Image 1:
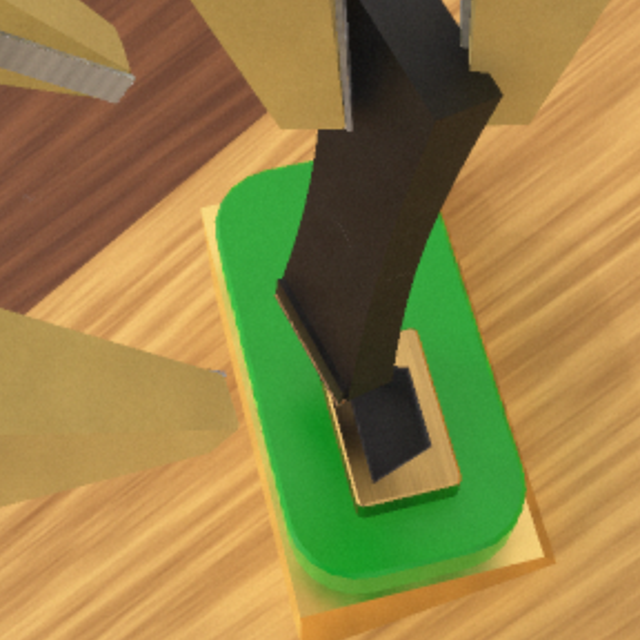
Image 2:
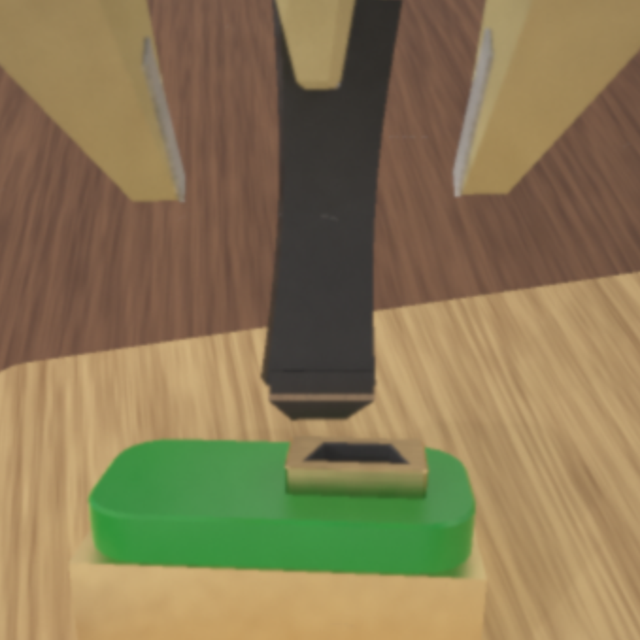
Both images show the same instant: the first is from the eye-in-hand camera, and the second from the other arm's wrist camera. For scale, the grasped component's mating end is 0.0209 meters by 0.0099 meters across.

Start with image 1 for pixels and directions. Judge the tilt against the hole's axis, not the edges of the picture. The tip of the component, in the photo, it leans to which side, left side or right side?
left
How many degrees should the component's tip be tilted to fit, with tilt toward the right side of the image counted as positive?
6.8°
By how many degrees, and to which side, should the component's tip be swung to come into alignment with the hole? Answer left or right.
6.8 degrees, right
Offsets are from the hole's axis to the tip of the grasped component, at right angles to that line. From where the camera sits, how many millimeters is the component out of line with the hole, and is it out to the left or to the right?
9.8 mm, to the left
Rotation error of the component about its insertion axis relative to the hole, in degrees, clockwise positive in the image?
-14.3
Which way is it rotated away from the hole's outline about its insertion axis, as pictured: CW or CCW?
CCW
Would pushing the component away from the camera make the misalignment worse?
Yes
